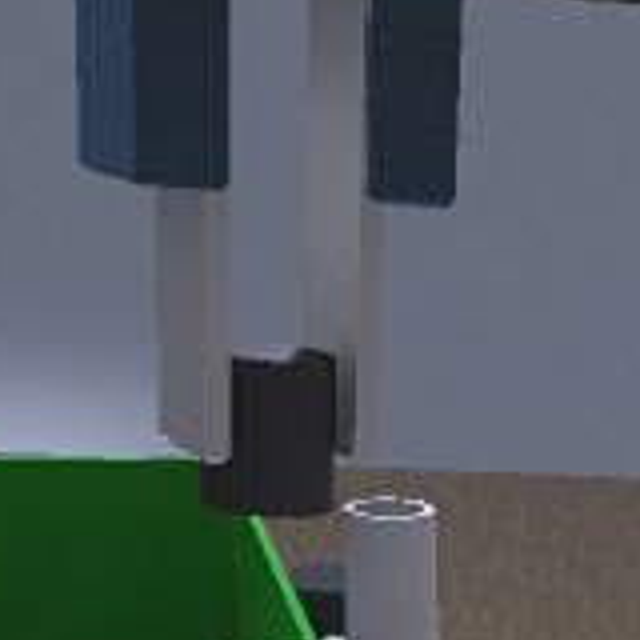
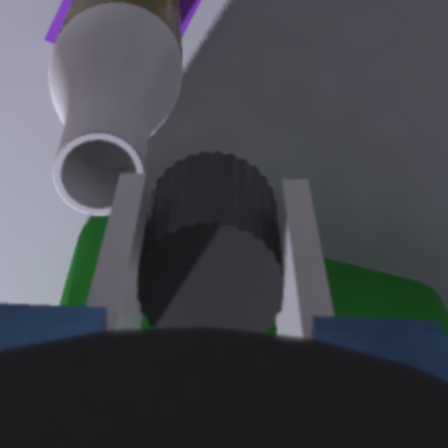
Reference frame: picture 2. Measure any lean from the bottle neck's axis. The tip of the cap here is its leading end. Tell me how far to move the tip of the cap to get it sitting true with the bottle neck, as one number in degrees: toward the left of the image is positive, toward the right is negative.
3.4°
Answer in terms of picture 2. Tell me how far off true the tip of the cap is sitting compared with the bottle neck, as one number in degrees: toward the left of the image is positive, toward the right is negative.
-3.4°
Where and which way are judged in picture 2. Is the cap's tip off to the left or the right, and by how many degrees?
The right, 3.4°
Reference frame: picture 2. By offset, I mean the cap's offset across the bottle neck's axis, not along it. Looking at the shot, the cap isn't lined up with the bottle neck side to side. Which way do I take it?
Left
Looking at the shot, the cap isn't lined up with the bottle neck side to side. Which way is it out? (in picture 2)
Right
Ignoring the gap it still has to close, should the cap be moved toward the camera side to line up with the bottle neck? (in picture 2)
Yes
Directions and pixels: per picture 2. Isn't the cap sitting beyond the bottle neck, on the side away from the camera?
Yes
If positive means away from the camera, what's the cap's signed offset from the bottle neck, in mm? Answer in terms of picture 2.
+6 mm
